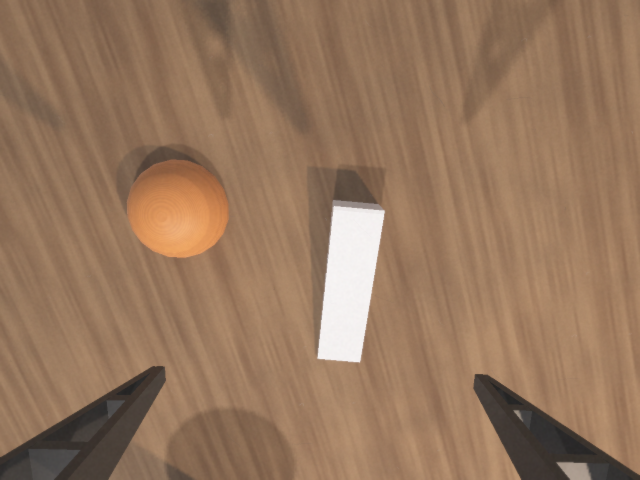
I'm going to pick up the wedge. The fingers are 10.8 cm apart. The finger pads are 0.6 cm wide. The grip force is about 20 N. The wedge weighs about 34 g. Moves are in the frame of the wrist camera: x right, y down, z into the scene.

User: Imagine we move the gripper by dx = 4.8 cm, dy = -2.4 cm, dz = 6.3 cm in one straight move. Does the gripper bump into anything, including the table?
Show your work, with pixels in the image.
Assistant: Path of the gripper's tip: (319, 377) to (415, 288)
Height above the table: 11.0 cm to 4.3 cm
Nothing is in the way.
Answer: No.
